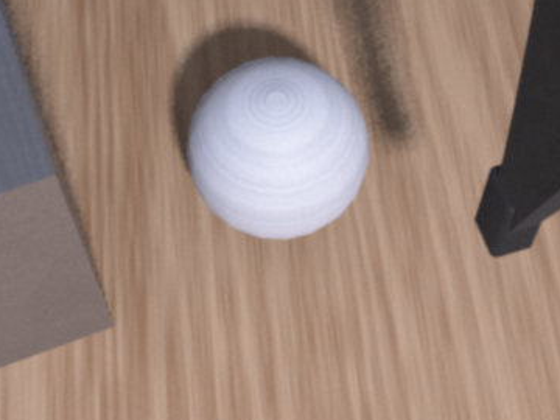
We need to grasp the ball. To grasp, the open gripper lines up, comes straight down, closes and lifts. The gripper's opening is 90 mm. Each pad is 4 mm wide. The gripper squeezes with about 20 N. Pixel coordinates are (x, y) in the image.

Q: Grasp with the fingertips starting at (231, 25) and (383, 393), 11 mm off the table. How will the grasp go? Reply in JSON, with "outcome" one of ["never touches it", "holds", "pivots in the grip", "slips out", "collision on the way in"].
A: {"outcome": "holds"}
